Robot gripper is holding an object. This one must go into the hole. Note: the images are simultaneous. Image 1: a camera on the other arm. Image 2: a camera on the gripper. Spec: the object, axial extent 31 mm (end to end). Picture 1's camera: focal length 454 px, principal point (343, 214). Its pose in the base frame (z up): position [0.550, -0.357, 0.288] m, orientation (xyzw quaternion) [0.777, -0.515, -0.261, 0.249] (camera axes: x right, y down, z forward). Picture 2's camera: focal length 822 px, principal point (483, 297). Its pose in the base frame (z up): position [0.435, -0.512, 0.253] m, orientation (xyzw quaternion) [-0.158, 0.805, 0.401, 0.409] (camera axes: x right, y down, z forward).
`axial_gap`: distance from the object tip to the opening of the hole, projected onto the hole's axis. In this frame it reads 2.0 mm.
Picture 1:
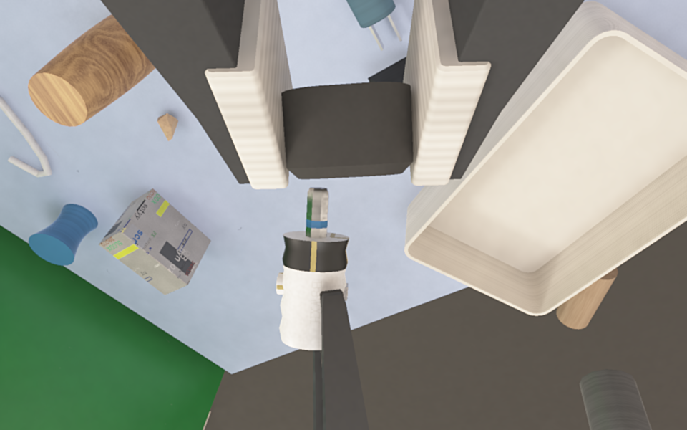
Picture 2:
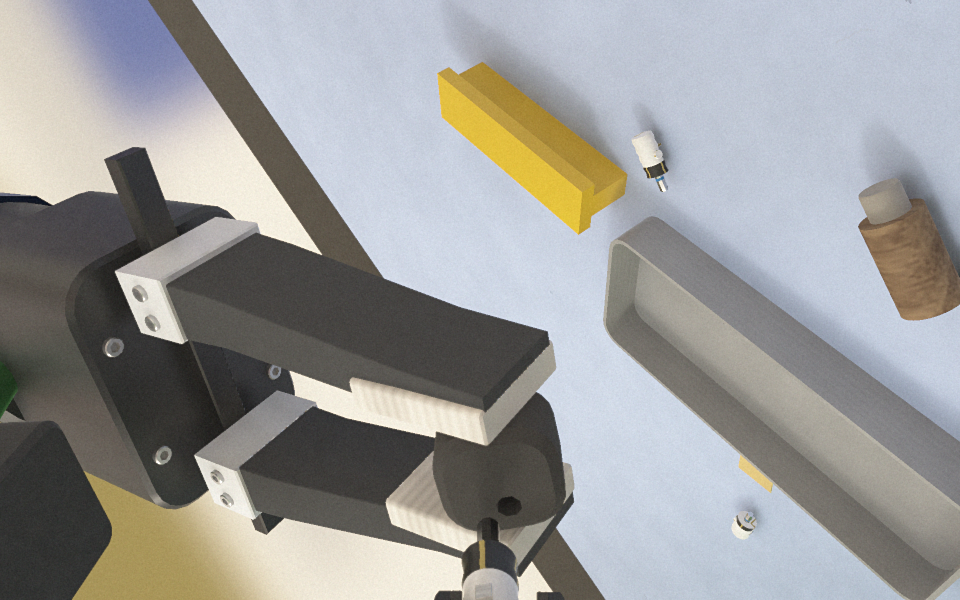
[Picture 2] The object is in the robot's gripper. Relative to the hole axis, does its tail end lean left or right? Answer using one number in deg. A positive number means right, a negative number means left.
+2

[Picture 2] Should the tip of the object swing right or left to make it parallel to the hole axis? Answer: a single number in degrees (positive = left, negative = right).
-2

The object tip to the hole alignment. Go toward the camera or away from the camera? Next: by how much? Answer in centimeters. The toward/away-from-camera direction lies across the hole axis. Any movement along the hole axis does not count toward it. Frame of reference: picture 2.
toward, 0.25 cm

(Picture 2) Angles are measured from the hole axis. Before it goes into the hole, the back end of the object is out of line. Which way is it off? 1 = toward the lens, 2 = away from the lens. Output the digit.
2

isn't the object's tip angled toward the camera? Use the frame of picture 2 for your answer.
yes
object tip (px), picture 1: (318, 187)
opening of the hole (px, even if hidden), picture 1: (328, 176)
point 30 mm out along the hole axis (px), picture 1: (336, 317)
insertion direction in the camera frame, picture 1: [-0.05, -0.99, -0.13]
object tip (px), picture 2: (488, 523)
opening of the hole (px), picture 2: (509, 506)
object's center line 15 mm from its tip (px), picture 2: (490, 588)
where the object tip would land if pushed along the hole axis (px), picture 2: (488, 516)
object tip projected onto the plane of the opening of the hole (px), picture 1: (318, 177)
